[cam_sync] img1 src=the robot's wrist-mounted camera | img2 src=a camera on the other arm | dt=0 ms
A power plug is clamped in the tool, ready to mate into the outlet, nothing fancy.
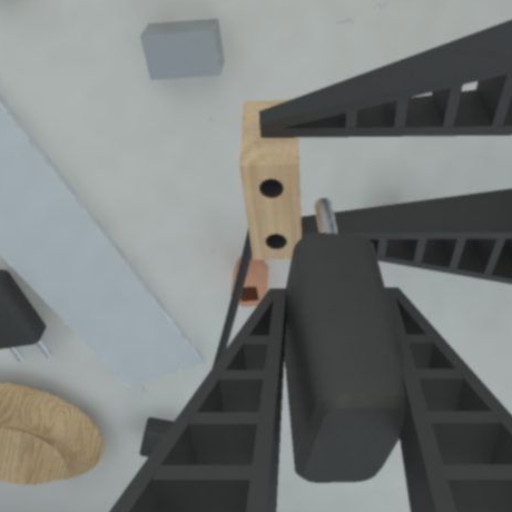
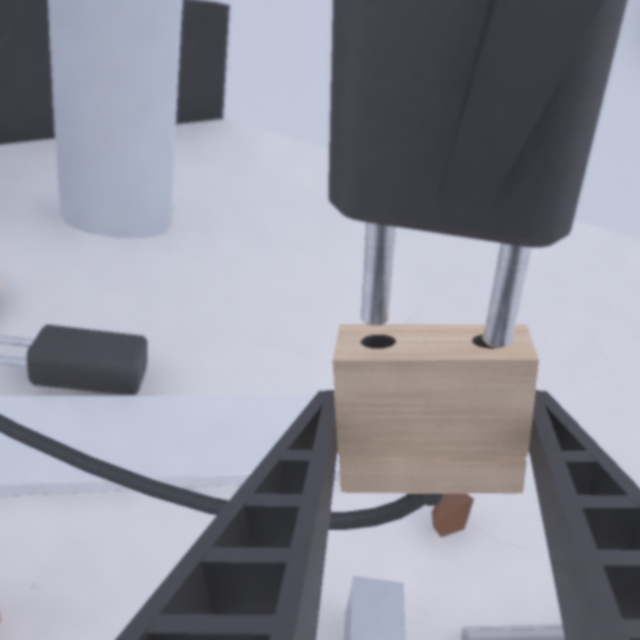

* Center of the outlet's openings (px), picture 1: (273, 216)
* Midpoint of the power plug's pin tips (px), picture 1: (316, 234)
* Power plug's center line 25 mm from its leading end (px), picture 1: (327, 303)
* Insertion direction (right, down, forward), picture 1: [-0.02, -0.83, 0.55]
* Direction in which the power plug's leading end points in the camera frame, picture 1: [-0.09, -0.77, 0.63]
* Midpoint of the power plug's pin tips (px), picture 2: (434, 331)
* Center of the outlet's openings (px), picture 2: (433, 341)
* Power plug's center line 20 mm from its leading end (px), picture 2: (452, 199)
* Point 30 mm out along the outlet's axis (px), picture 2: (438, 153)
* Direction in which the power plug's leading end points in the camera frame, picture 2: [-0.07, 0.78, 0.62]
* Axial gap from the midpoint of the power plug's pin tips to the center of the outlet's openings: 0.0067 m
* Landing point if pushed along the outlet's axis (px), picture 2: (433, 370)
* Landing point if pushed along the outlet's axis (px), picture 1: (315, 216)
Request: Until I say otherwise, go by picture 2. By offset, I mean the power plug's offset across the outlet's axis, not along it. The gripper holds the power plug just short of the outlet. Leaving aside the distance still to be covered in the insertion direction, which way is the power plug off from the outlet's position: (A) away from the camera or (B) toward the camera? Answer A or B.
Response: B
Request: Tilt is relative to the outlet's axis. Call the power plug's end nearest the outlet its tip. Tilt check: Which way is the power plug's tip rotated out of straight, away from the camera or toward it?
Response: The tip is rotated 4.0° away from the camera.
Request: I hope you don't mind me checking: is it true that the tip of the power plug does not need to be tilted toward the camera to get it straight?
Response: No
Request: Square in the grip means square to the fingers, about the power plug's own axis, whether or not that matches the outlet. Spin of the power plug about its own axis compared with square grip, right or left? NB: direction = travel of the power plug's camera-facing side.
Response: Left
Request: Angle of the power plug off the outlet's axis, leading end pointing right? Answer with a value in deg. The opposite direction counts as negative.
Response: -5.5
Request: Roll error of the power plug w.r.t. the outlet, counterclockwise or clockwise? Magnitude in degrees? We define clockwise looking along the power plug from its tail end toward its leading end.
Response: 11.0° clockwise
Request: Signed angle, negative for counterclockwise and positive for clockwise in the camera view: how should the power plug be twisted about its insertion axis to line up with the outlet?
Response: -11.0°
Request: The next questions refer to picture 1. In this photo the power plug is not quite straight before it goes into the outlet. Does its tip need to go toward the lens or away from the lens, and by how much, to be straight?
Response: Toward the lens, 5.4°
